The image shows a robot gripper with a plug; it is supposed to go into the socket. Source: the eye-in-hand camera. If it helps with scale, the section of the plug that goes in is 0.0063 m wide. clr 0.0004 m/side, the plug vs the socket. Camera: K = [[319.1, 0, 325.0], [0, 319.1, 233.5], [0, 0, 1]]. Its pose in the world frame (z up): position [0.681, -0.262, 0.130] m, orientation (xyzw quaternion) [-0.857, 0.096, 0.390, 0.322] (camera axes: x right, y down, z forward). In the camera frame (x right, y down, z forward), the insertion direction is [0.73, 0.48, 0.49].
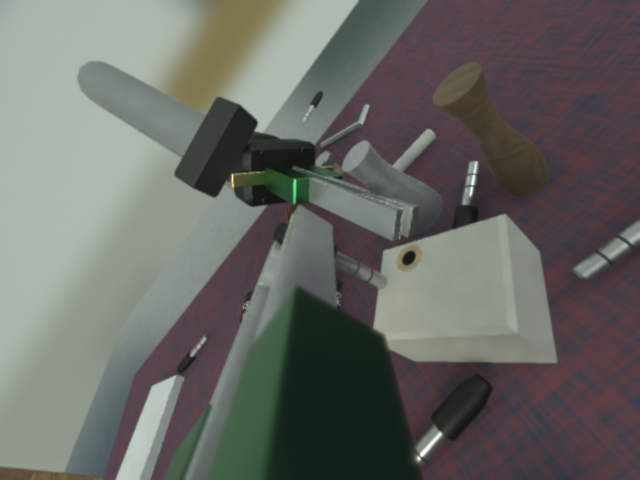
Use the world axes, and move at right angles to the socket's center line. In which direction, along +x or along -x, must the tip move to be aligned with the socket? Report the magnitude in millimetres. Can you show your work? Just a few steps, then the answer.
Move toward the bottom of the picture ≈ -15.2 mm, along [-0.74, -0.67, 0.00]
Move to the far side ≈ -3.6 mm, along [-0.67, 0.74, 0.00]
x: -15.2 × -0.74 + -3.6 × -0.67 = 13.7 mm
Final answer: +x, 13.7 mm

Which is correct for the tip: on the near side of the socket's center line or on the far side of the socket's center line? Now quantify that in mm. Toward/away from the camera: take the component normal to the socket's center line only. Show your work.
Tip at x=383, y=283, socket at x=408, y=257
Gap along the axis ≈ 0.4 mm
Pushed straight in, it lands at x=384, y=283
Its miss has a component of 5.8 px to the far side
Scale that way ≈ 1.62 px/mm
Offset = 5.8 / 1.62 = 3.6 mm
Final answer: far side, 3.6 mm

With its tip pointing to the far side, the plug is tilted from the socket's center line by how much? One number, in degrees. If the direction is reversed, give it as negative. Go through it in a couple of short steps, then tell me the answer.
If it were straight, the plug would be seen about 48° from end-on
It's seen about 52° from end-on
Its back end leans 52 - 48 = 4° to the far side, so its tip points to the near side
Final answer: -4

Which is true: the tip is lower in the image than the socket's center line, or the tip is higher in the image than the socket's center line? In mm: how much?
lower, 15.2 mm

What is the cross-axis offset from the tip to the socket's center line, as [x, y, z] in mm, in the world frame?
[13.7, 7.6, 0.0]

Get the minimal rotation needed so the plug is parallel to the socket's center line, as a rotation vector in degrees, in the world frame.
[0, 7, 0]

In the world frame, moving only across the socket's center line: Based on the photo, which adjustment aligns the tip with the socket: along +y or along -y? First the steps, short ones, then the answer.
Move toward the bottom of the picture ≈ -15.2 mm, along [-0.74, -0.67, 0.00]
Move to the far side ≈ -3.6 mm, along [-0.67, 0.74, 0.00]
y: -15.2 × -0.67 + -3.6 × 0.74 = 7.5 mm
Final answer: +y
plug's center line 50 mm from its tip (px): x=286, y=234
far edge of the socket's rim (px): x=403, y=255
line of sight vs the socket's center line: 46 deg
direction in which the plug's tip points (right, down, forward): [0.80, 0.43, 0.42]
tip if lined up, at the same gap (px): x=408, y=257
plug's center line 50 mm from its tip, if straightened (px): x=295, y=227
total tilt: 7 deg
